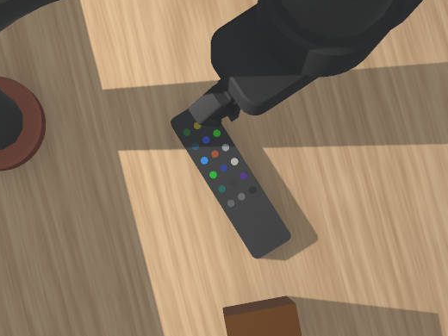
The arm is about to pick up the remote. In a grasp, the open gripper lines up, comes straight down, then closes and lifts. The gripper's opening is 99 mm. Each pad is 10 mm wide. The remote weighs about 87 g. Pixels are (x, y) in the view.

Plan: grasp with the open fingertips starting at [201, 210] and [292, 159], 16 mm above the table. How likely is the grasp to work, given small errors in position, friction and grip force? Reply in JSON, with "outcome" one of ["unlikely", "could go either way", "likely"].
{"outcome": "could go either way"}
